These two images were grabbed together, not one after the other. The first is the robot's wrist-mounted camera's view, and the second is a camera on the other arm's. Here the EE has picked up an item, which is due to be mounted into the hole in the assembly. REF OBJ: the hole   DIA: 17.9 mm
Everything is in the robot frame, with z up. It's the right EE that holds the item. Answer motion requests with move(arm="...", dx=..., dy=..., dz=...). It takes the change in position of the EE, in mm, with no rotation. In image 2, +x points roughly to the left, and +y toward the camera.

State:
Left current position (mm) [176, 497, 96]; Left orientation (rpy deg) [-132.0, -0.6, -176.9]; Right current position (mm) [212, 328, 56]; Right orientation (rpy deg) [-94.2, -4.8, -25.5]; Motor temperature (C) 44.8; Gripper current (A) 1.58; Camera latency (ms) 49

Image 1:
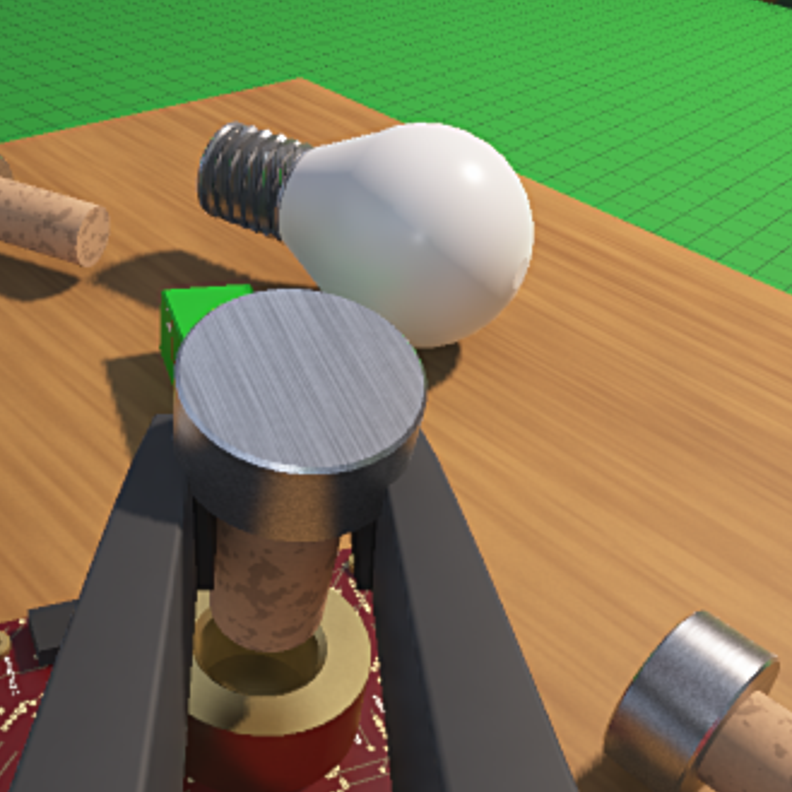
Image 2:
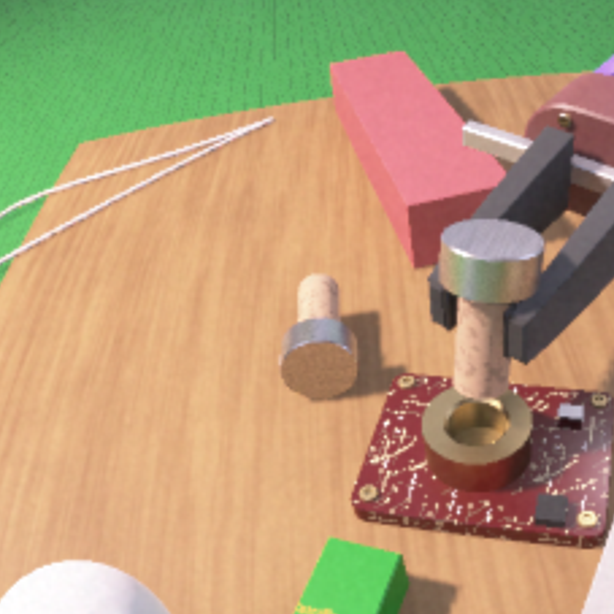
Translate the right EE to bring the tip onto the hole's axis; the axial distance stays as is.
move(arm="right", dx=1, dy=3, dz=0)
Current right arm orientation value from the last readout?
[-94.2, -4.8, -25.5]
